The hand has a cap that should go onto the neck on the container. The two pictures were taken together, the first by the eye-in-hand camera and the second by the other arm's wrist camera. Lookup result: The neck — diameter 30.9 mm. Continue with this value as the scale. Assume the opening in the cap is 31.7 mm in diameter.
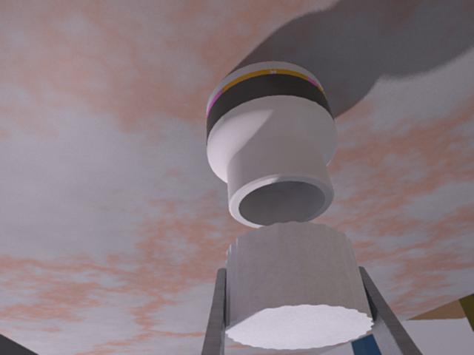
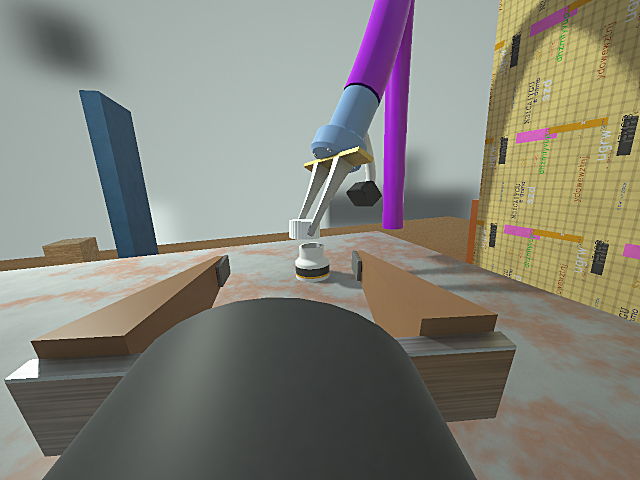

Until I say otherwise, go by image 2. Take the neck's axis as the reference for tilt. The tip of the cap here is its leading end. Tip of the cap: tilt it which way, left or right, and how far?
3° to the right
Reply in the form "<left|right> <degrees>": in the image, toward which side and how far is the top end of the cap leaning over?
right 3
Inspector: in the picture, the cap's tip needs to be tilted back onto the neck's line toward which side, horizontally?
Right
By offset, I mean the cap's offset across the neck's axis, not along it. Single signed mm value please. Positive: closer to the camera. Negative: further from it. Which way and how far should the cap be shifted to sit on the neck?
-5
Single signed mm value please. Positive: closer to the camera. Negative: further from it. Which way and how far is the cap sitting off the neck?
5
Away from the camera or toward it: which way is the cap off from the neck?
toward
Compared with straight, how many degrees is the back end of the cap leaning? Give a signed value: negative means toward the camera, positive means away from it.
+5°
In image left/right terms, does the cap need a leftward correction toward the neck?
No
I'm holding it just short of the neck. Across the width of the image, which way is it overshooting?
To the left.
